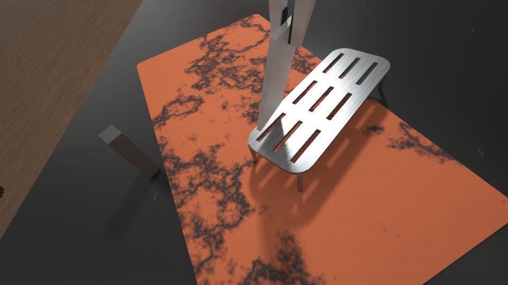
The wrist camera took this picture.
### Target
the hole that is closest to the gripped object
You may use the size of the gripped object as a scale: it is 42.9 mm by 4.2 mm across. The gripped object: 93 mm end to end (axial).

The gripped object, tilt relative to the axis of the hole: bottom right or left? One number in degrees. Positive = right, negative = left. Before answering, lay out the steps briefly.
Bottom at x=269, y=115
50 mm back along its center line: x=277, y=75
If it were straight, that would be at x=261, y=72
The difference has a component of 15.7 px right
At about 1.28 px/mm, that's 15.7 / 1.28 = 12.3 mm
Its tail end leans asin(12.3 / 50) = 14° that way, so its bottom points left
=> -14
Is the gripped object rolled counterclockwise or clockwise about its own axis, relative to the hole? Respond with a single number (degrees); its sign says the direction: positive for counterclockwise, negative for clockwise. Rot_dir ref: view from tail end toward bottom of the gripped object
11
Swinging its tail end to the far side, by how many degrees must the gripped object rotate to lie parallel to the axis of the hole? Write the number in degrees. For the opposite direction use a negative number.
7
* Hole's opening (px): x=271, y=126
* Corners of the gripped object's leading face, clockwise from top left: x=277, y=100, x=281, y=102, x=260, y=131, x=256, y=129
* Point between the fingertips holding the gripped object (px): x=286, y=40
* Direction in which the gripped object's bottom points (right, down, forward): [-0.09, 0.51, 0.85]
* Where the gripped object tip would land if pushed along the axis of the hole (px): x=271, y=124
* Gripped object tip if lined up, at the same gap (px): x=269, y=117
